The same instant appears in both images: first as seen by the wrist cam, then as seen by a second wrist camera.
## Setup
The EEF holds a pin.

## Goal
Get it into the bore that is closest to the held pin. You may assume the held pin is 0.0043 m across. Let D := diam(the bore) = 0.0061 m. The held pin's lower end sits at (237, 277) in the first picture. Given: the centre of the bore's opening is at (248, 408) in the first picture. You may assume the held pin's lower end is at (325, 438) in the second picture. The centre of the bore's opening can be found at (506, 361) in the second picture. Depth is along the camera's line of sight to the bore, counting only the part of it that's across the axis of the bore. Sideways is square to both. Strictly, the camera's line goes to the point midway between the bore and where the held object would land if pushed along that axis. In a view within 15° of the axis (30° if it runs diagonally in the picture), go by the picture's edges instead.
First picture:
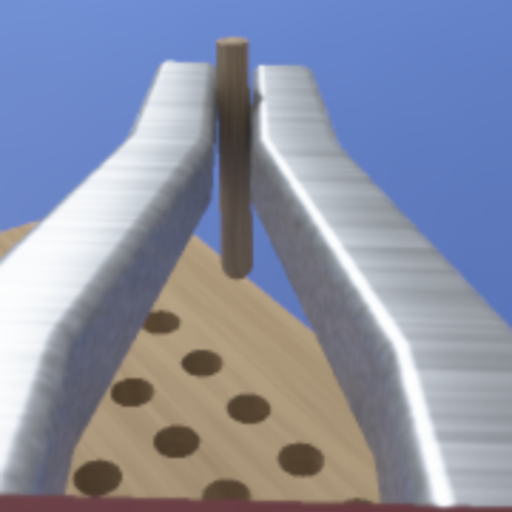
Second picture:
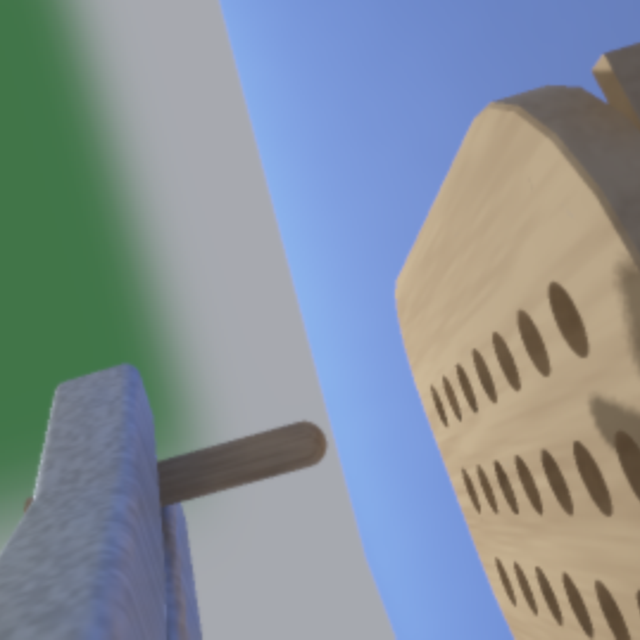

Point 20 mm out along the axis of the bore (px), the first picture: (254, 275)
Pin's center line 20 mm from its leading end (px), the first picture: (234, 129)
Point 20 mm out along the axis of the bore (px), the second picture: (315, 419)
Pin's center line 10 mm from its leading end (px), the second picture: (230, 464)
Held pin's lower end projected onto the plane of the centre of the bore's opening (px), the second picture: (510, 380)
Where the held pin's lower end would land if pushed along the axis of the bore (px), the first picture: (232, 408)

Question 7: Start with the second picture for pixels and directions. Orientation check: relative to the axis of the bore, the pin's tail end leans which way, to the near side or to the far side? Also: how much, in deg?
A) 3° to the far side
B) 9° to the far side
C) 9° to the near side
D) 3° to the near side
B

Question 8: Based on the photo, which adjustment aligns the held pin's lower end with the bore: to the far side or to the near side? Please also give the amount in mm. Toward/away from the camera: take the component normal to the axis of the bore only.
1.2 mm to the near side

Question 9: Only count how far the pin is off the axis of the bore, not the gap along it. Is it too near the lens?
No

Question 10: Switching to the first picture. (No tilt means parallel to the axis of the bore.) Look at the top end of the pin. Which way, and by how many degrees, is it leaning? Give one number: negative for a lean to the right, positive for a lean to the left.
+4°
